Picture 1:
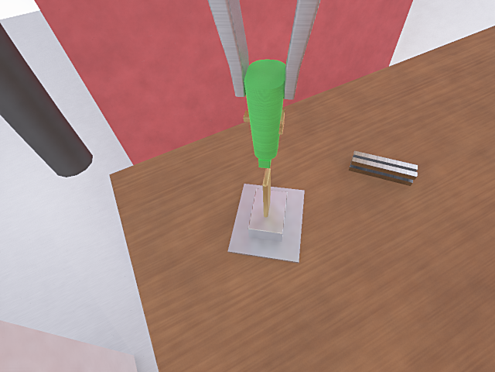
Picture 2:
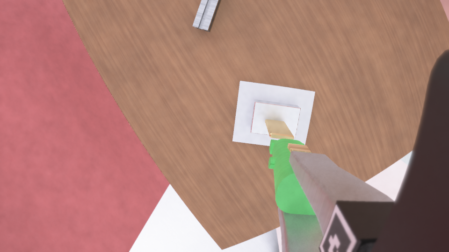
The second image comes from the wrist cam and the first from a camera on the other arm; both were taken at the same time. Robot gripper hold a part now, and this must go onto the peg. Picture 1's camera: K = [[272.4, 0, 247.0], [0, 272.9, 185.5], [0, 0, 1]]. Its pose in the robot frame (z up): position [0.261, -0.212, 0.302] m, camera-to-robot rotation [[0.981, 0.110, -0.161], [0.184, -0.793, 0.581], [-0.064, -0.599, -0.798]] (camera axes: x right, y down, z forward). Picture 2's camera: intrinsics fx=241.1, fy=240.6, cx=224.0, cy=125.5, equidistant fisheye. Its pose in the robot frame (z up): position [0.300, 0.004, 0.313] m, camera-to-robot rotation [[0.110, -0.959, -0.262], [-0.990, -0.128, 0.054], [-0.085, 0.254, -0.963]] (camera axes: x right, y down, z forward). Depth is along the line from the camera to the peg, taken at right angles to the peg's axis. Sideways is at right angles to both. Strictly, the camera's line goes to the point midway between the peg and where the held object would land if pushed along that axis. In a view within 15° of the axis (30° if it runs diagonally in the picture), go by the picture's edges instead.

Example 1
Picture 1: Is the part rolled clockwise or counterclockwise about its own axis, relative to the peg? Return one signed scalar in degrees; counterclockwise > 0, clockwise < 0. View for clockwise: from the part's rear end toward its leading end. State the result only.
0
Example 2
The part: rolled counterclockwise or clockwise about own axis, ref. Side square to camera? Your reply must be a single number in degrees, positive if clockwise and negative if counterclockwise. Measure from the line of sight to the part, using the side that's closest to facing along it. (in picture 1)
9
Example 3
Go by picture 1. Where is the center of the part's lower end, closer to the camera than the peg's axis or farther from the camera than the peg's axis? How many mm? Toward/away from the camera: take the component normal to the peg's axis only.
farther, 0.2 mm
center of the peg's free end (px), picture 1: [266, 175]
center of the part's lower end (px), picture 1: [266, 155]
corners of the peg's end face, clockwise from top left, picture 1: [266, 167], [269, 167], [266, 184], [263, 184]
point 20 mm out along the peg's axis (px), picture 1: [266, 162]
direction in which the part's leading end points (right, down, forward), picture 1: [0.06, 0.60, 0.80]
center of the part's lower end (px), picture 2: [286, 146]
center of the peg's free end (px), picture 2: [282, 137]
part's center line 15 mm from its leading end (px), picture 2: [289, 152]
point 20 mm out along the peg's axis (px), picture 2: [285, 143]
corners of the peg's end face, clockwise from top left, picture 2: [271, 134], [293, 137], [292, 139], [270, 136]
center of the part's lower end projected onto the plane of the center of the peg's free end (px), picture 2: [281, 136]
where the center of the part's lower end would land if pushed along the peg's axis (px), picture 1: [266, 175]
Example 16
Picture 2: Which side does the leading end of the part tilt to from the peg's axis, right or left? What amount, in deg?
0 degrees
